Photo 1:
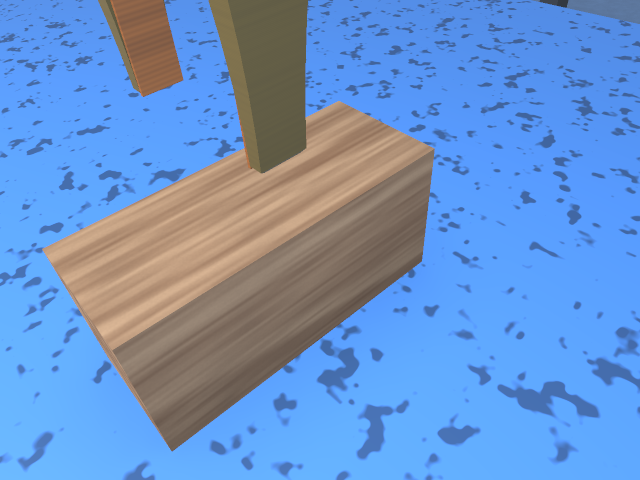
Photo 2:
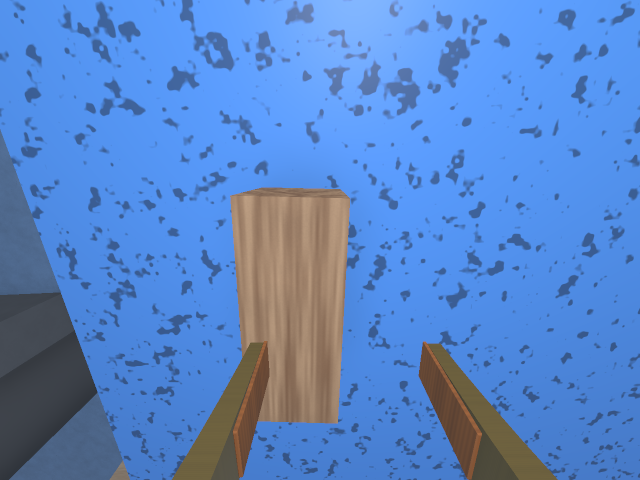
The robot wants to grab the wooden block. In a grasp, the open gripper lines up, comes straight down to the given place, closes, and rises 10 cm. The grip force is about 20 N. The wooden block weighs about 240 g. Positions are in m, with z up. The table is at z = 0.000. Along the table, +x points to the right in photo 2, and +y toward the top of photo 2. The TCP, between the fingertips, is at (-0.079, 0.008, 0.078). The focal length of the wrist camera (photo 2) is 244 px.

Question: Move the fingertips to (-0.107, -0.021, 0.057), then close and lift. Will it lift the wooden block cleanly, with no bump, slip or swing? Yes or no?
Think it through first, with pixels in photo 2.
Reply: Open fingertips: (229, 375) and (349, 375)
Their height above the table: 0.057 m
Way in: clear.
The fingers overlap it by 0.003 m from their tips.
Width at the pads: 0.052 m
Once gripped, the pads press on it head-on.
Weight: about 240 g
Center of mass: (297, 296), 0.034 m horizontally from the middle of where it's gripped
The pads can hold that.
Answer: Yes

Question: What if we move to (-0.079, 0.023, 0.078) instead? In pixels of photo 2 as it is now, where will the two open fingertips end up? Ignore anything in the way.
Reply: (267, 328) and (424, 329)
